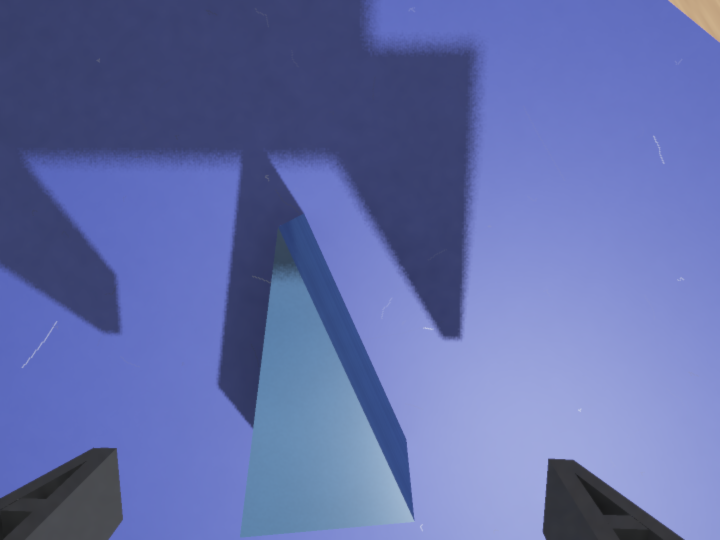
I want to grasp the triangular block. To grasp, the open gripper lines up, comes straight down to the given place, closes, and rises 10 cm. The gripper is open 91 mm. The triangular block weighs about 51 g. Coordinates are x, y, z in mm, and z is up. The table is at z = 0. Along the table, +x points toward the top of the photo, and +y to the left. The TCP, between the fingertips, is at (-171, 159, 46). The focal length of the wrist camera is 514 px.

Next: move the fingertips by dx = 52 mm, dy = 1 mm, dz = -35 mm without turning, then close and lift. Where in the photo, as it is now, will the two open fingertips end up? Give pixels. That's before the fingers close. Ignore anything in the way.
(165, 228) and (512, 231)

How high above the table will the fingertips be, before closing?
11 mm

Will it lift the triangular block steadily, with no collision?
Yes.
